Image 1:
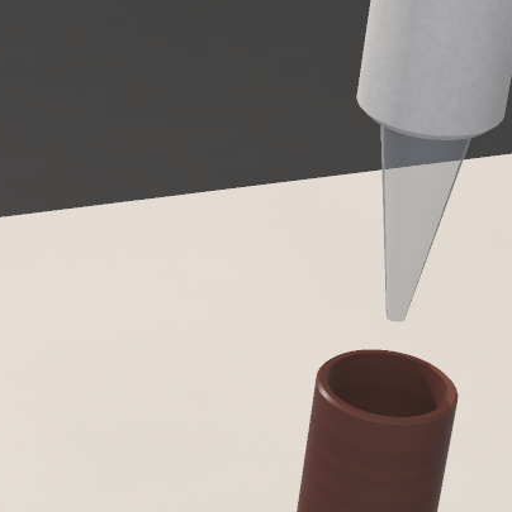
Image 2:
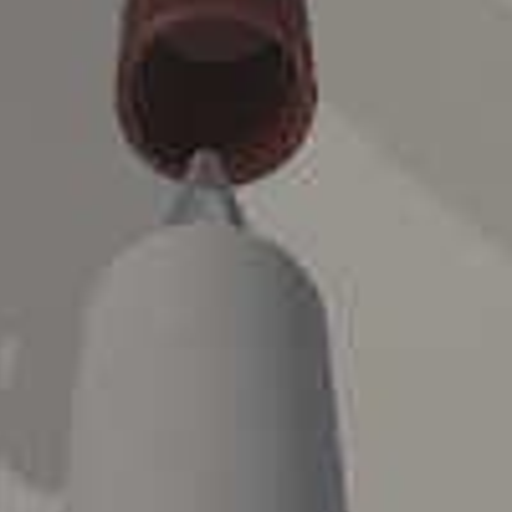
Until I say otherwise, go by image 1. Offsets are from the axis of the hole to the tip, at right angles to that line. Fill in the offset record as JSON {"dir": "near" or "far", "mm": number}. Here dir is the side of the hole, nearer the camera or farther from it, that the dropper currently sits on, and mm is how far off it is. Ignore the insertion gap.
{"dir": "near", "mm": 1.6}
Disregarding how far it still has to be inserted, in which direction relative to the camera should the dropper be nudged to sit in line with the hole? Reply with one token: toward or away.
away
